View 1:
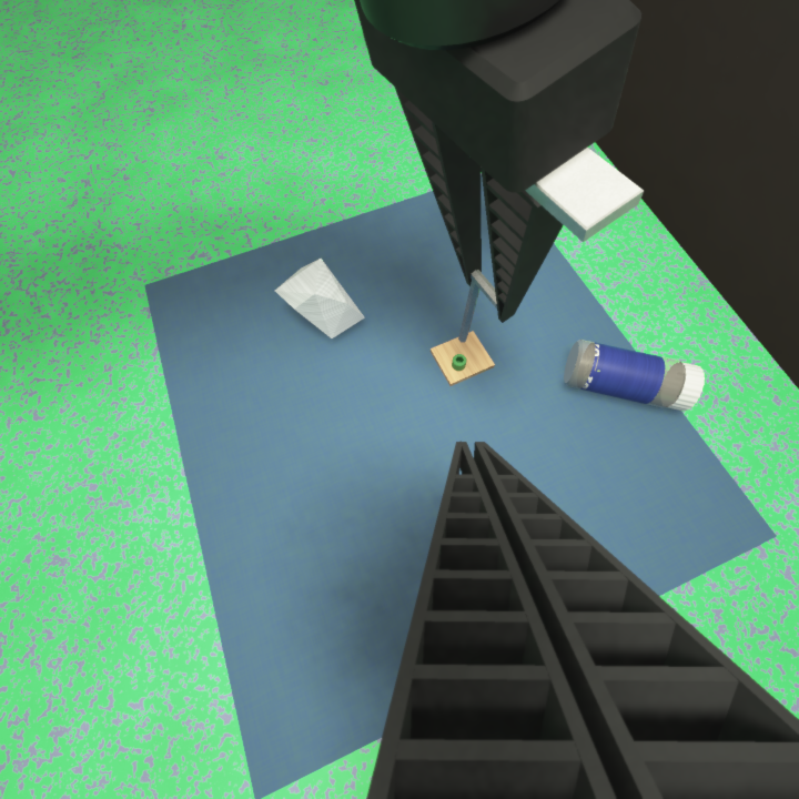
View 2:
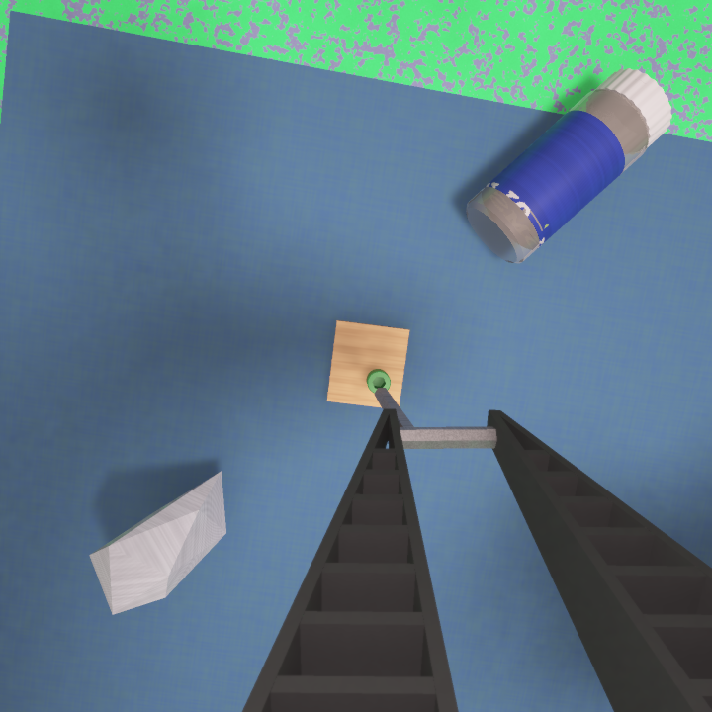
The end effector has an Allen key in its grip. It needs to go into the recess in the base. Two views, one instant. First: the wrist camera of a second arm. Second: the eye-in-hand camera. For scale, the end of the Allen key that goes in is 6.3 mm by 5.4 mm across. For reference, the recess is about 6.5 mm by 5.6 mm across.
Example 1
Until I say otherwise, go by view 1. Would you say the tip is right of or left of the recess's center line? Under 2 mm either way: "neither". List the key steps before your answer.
Tip at x=462, y=339, recess at x=459, y=359
Gap along the axis ≈ 28.5 mm
Pushed straight in, it lands at x=458, y=358
Its miss has a component of 1.2 px left
Scale that way ≈ 1.29 px/mm
Offset = 1.2 / 1.29 = 0.9 mm
=> neither
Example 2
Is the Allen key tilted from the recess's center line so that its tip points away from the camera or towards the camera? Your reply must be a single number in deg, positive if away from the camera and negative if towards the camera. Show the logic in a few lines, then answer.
Tip at x=462, y=339
50 mm back along its center line: x=472, y=297
If it were straight, that would be at x=471, y=295
The difference has a component of 1.9 px towards the camera
At about 1.33 px/mm, that's 1.9 / 1.33 = 1.4 mm
Its rear end leans asin(1.4 / 50) = 2° that way, so its tip points away from the camera
=> 2
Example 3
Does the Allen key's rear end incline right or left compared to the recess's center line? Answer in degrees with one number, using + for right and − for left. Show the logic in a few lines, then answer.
Tip at x=462, y=339
50 mm back along its center line: x=472, y=297
If it were straight, that would be at x=471, y=295
The difference has a component of 2.0 px right
At about 1.65 px/mm, that's 2.0 / 1.65 = 1.2 mm
Its rear end leans asin(1.2 / 50) = 1° that way, so its tip points left
=> 1
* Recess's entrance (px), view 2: x=379, y=382
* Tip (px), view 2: x=381, y=393
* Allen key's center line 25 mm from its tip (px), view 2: x=389, y=406
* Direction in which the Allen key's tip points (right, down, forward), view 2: [-0.07, -0.11, 0.99]
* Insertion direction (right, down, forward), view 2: [-0.03, -0.11, 0.99]
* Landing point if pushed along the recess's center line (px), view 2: x=376, y=383
